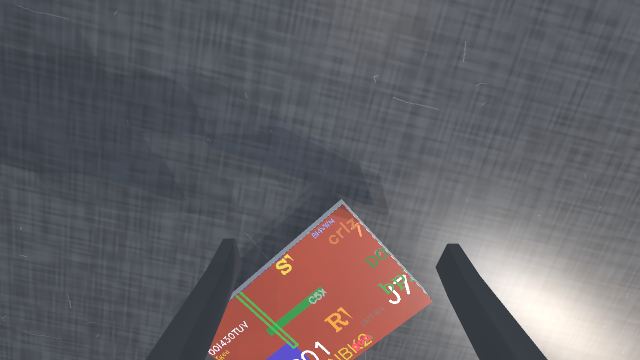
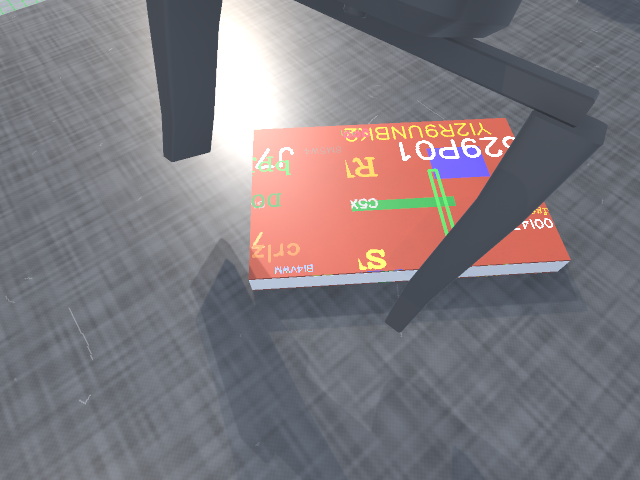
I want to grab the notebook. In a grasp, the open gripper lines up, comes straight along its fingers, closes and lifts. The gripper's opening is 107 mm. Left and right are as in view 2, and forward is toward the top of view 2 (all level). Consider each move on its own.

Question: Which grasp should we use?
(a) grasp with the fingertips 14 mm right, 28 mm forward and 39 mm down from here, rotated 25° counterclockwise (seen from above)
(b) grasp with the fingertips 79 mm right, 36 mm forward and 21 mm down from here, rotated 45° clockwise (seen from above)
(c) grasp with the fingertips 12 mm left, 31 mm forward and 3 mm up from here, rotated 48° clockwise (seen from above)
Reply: (b)
